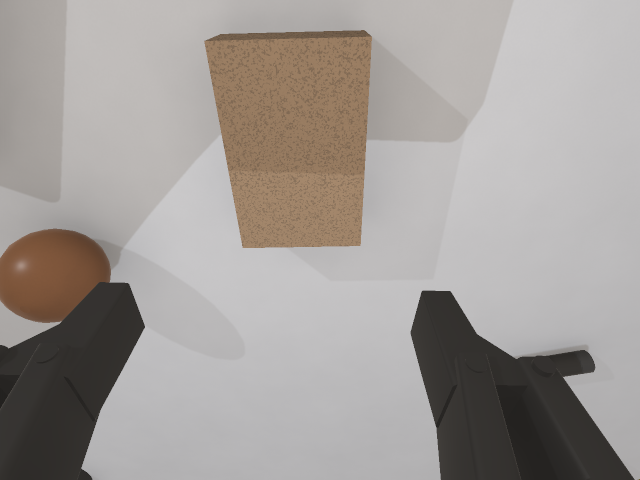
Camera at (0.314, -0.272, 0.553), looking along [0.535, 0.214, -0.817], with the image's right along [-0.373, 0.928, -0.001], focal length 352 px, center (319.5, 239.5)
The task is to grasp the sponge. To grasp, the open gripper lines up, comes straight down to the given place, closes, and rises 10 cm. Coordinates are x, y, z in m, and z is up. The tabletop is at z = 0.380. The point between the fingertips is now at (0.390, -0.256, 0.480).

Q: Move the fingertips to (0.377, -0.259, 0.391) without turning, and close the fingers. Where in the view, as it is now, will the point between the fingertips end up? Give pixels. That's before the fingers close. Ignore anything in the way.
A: (297, 154)

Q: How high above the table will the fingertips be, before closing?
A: 0.011 m

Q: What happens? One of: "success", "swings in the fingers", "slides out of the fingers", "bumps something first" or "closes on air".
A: success
